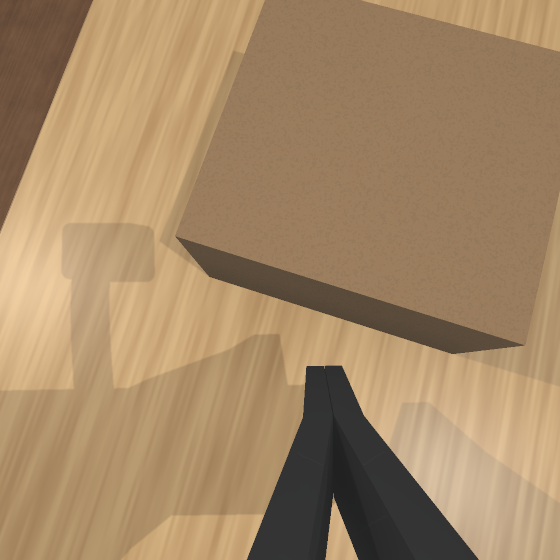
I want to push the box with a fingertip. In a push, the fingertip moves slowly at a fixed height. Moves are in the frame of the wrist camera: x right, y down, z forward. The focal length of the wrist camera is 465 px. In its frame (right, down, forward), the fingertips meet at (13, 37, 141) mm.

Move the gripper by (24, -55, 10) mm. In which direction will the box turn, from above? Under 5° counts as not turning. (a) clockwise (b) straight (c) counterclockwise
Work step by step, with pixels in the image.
The push goes from (324, 401) to (393, 224).
In the image, it goes mostly up.
The center of mass is at (371, 183). Projected to the push's height, it's at (382, 157).
The push's line passes right of the center of mass.
Pushing up, right of the center of mass, turns it counterclockwise.
Answer: c
